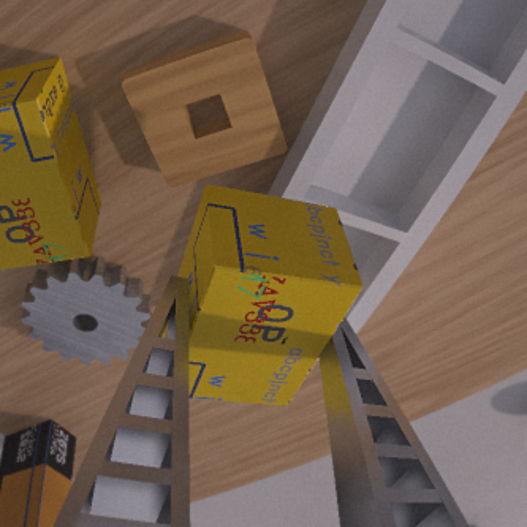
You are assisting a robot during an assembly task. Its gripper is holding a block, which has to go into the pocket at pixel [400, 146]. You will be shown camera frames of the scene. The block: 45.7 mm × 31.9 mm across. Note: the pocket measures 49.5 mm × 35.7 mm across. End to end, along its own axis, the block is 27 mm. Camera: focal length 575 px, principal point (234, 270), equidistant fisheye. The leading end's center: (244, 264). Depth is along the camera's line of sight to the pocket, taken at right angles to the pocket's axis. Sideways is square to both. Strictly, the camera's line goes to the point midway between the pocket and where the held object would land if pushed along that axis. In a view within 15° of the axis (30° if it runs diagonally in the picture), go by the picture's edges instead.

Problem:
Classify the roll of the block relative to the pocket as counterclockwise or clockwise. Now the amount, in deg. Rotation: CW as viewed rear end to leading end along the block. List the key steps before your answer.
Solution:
Across its leading end, its midline runs from (185, 256) to (300, 273)
Matched to the pocket, that would run from (187, 251) to (298, 277)
So it's rolled about 6° counterclockwise
Answer: counterclockwise, 6°

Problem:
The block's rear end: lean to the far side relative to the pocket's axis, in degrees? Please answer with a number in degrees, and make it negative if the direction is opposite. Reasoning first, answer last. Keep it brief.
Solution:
If it were straight, the block would be seen about 41° from end-on
It's seen about 45° from end-on
Its rear end leans 45 - 41 = 4° to the far side, so its leading end points to the near side
Answer: +4

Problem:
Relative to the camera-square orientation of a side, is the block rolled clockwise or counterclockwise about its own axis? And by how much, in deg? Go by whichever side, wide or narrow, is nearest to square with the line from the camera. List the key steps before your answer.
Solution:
Across its leading end, its midline runs from (185, 256) to (300, 273)
Square to the camera, that would run from (184, 273) to (304, 255)
So it's rolled about 23° clockwise
Answer: clockwise, 23°

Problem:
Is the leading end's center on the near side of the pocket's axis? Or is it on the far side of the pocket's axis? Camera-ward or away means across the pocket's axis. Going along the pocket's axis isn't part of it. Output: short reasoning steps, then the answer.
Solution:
Leading end at (244, 264), pocket at (400, 146)
Gap along the axis ≈ 19.1 mm
Pushed straight in, it lands at (239, 220)
Its miss has a component of 18.4 px to the far side
Scale that way ≈ 3.03 px/mm
Offset = 18.4 / 3.03 = 6.1 mm
Answer: far side

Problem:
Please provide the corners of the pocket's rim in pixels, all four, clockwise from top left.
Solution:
(389, 41), (497, 96), (406, 233), (302, 198)

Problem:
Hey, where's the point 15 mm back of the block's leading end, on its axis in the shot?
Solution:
(251, 309)

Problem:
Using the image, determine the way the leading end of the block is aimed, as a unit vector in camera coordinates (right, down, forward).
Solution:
[-0.09, -0.70, 0.70]

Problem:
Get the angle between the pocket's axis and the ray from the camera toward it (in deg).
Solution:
35°

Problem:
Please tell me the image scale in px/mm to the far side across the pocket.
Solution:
3.1
